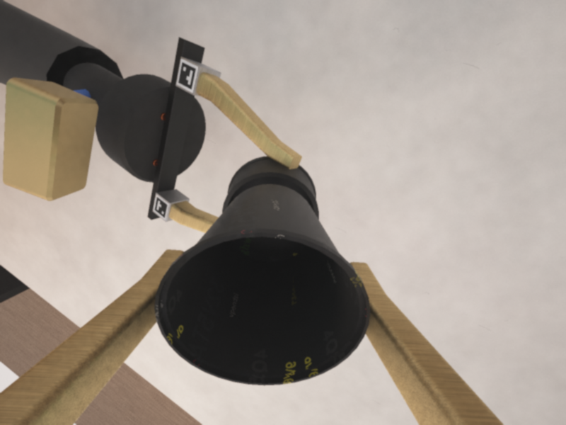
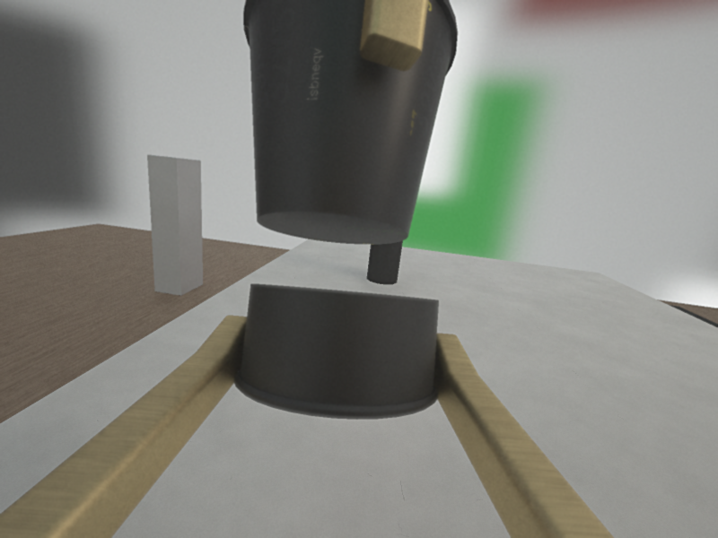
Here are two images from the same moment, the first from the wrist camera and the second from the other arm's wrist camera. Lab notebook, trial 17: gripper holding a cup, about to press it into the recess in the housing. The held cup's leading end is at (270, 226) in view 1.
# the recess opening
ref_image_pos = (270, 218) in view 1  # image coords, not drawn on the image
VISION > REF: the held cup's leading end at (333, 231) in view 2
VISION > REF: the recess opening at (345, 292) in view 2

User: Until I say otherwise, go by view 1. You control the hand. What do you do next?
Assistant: Shift the cup 5.4 mm farther from the camera. Then slide it straight in.
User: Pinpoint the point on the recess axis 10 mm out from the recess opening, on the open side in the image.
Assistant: (270, 227)
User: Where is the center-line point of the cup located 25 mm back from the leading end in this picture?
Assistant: (268, 257)
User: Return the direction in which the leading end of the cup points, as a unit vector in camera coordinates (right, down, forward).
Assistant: [0.00, -0.46, 0.89]
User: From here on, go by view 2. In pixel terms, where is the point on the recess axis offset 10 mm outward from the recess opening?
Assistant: (348, 259)
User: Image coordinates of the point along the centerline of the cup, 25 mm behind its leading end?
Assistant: (341, 150)
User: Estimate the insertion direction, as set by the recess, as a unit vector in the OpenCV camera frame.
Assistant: [-0.09, 0.99, -0.08]
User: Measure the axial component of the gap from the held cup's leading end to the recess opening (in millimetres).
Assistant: 17.7
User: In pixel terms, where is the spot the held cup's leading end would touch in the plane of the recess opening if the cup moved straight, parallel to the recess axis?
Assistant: (327, 290)
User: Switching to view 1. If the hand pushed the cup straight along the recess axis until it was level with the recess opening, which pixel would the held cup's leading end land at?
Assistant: (271, 210)
